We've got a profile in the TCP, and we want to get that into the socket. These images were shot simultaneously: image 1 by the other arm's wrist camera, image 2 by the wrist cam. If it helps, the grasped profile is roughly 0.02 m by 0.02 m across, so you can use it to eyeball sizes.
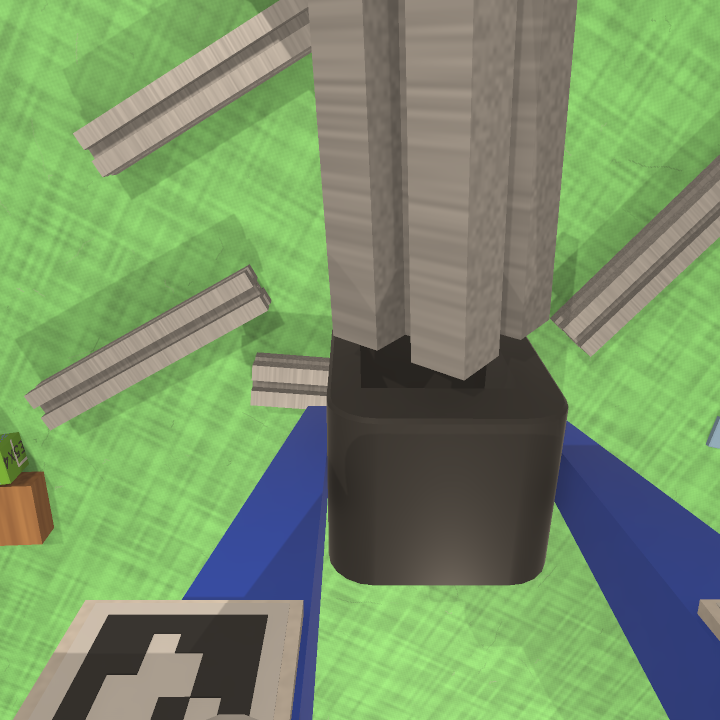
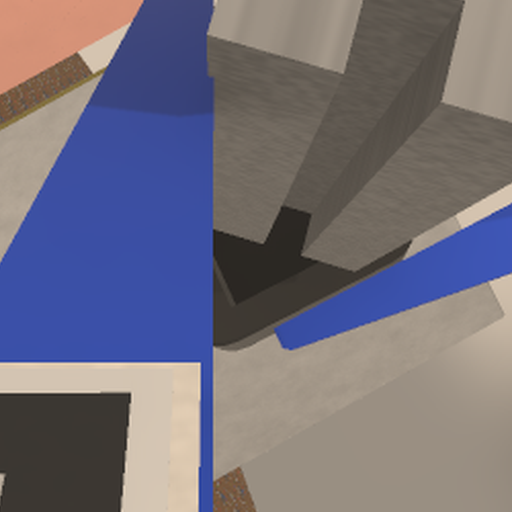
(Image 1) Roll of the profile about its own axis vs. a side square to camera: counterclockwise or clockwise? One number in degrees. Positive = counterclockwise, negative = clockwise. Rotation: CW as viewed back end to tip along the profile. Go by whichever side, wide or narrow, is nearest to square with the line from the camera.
-35
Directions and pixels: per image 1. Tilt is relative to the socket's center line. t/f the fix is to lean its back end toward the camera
false
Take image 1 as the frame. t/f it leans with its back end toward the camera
true
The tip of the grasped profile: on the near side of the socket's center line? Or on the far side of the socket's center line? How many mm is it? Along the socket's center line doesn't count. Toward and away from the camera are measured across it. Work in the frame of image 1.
near side, 6 mm
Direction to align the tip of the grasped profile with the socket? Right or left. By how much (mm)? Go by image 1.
left, 1 mm
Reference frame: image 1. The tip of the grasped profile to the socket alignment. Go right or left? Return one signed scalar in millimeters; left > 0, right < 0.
1
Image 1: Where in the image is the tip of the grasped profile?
[441, 327]
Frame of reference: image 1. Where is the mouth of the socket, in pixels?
[431, 356]
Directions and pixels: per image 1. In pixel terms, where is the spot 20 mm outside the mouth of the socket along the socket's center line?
[439, 215]
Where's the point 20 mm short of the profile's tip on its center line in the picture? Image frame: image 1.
[443, 171]
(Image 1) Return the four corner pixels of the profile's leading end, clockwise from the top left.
[333, 335], [425, 288], [549, 319], [464, 380]
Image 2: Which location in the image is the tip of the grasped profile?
[301, 176]
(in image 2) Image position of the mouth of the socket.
[265, 204]
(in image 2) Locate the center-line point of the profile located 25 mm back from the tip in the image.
[314, 151]
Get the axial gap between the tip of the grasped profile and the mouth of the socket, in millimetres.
7 mm
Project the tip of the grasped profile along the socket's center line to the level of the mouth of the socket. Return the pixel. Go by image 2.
[302, 183]
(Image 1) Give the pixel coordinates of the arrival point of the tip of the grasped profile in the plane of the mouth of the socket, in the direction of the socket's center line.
[439, 374]
